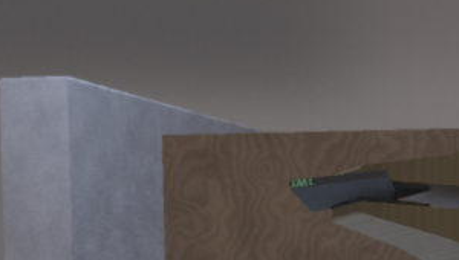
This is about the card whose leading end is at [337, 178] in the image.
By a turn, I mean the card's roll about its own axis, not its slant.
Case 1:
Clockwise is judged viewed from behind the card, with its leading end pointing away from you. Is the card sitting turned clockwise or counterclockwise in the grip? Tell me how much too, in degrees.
6 deg clockwise
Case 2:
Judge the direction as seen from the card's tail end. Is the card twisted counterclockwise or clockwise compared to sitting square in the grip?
clockwise
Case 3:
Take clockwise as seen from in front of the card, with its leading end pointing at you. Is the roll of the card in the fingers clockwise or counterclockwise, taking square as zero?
counterclockwise
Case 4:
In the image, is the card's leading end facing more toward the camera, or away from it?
toward
